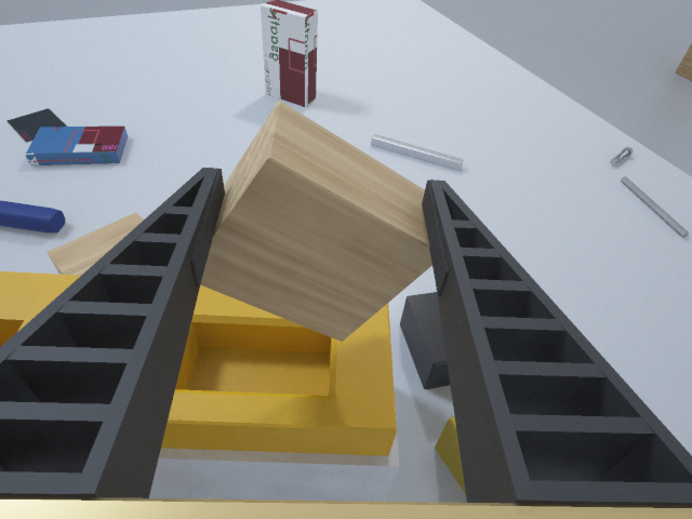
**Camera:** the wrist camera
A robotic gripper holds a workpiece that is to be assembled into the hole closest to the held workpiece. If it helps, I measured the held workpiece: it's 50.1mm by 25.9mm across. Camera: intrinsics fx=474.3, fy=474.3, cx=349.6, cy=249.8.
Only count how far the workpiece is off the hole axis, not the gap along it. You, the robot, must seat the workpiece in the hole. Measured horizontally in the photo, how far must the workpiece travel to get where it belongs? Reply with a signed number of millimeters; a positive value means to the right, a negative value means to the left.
-7 mm
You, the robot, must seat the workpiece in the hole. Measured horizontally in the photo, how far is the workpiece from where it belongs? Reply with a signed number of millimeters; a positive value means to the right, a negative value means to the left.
+7 mm
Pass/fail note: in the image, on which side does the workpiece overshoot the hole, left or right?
Right
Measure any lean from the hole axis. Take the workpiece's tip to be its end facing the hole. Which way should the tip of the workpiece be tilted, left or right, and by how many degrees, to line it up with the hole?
Right, 31 degrees
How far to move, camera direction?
4 mm toward the camera.
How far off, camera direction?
4 mm too far from the camera.
